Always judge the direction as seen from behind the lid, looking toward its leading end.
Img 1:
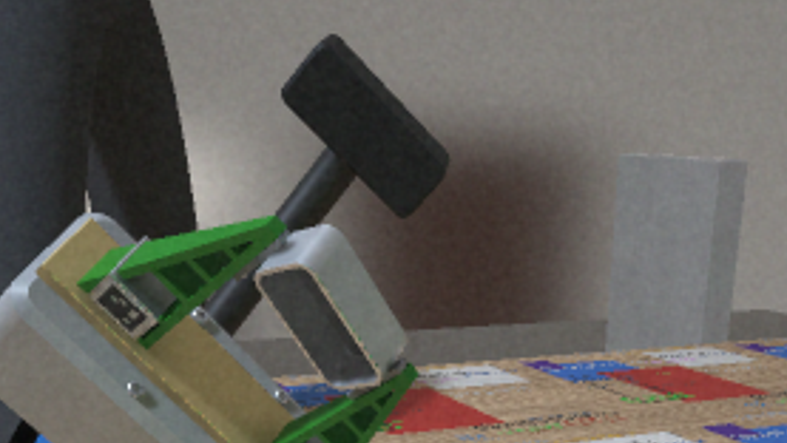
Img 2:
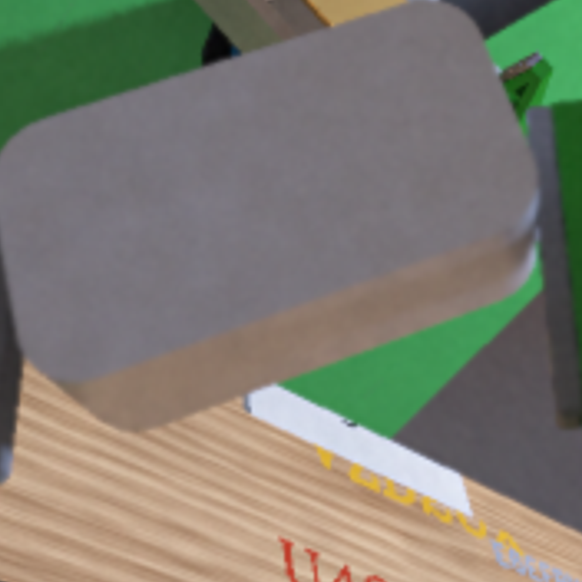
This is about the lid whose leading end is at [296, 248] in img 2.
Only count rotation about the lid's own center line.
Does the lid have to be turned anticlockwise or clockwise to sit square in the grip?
Clockwise
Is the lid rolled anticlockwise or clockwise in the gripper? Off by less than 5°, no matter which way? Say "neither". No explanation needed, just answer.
Anticlockwise
